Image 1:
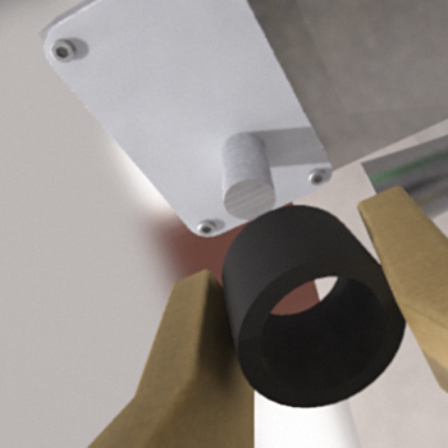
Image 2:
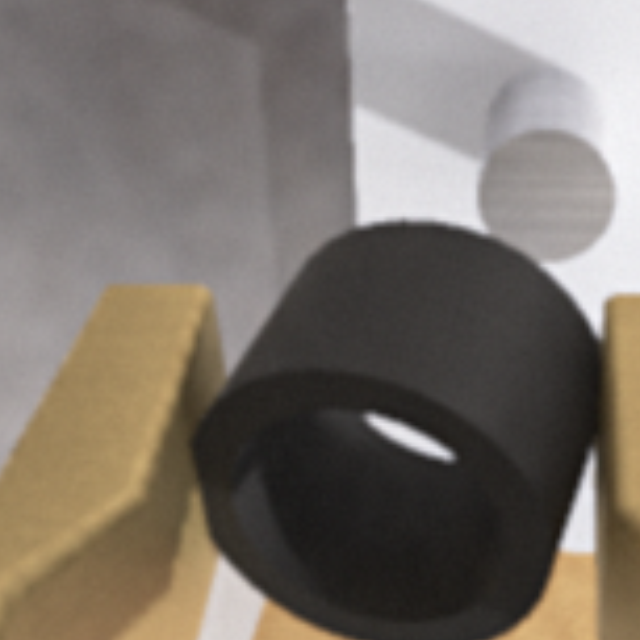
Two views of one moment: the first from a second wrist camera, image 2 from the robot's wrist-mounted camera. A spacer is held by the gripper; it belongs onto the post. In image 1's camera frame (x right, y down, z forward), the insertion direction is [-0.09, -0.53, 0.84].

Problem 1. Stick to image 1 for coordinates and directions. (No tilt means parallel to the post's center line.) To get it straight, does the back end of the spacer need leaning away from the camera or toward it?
Away from the camera
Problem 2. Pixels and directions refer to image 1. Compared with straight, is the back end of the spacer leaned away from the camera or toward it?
Toward the camera
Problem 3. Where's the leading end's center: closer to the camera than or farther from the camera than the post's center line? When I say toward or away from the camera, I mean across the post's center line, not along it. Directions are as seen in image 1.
Closer
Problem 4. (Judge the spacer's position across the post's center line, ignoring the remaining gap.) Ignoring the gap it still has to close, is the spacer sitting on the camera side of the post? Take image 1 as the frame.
Yes
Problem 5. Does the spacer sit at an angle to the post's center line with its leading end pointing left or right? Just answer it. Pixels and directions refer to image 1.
Left
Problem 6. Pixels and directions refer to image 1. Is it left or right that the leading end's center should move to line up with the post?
Left
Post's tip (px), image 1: (249, 200)
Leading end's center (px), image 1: (290, 269)
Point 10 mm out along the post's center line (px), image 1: (253, 227)
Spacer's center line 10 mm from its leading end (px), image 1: (307, 300)
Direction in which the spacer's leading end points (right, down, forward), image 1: [-0.20, -0.26, 0.95]
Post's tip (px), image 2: (546, 197)
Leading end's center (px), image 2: (443, 363)
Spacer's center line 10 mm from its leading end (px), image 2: (405, 443)
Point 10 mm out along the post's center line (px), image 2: (546, 235)
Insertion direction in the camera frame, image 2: [0.02, -0.49, 0.87]
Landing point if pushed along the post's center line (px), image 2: (463, 231)
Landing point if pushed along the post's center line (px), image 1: (271, 177)
